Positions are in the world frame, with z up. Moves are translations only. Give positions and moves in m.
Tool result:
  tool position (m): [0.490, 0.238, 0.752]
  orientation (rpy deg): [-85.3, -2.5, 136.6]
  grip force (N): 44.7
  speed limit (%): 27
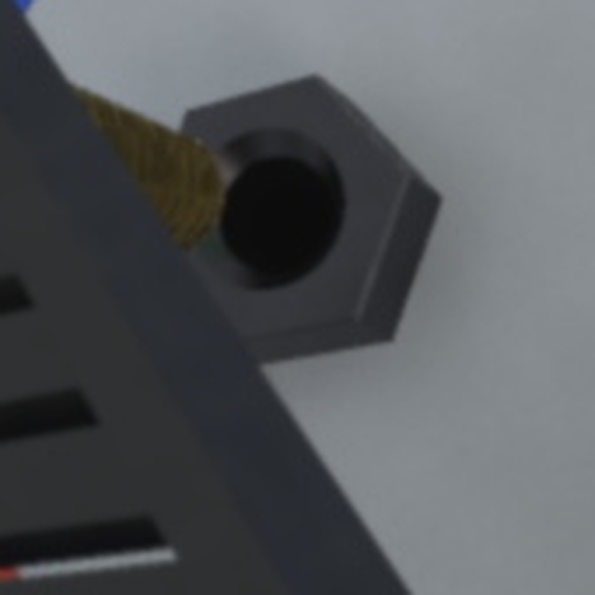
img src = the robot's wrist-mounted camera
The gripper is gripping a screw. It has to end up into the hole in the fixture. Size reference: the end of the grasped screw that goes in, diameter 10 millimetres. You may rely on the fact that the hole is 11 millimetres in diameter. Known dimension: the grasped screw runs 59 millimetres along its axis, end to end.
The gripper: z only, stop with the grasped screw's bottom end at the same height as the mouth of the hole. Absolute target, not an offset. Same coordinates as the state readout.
[0.490, 0.238, 0.730]
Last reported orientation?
[-85.3, -2.5, 136.6]
